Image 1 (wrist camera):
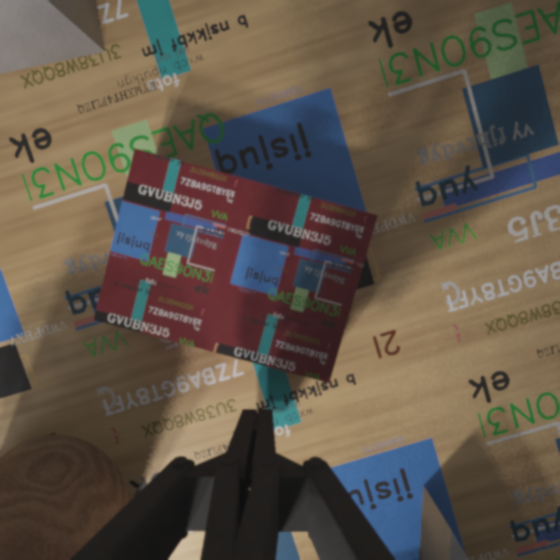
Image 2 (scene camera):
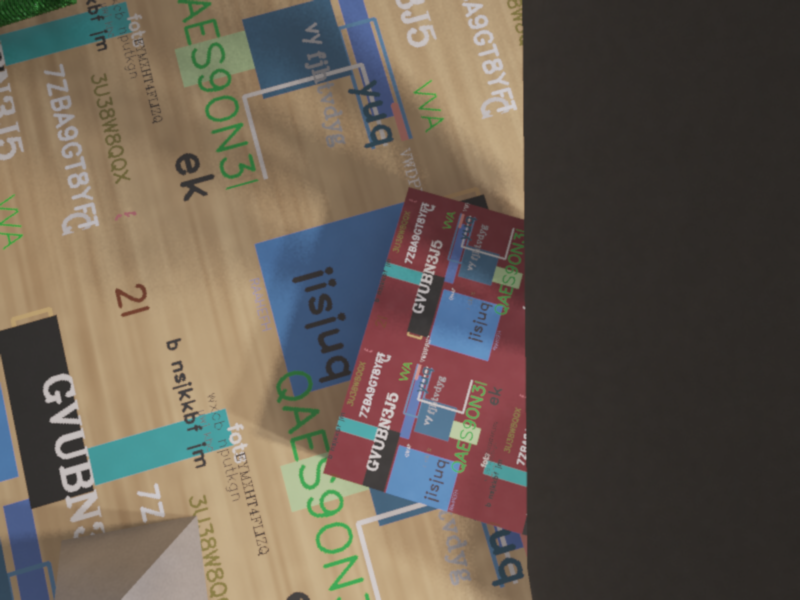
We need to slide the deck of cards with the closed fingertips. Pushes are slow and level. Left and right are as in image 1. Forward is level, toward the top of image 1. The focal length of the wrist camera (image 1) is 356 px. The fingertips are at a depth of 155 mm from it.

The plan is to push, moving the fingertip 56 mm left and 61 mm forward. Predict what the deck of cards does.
It slides, and turns clockwise by about 20° (seen from above).

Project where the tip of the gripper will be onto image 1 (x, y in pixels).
(124, 287)

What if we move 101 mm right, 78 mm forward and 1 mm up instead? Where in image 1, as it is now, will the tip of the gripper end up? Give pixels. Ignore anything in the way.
(500, 247)

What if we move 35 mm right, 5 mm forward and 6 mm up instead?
(341, 423)
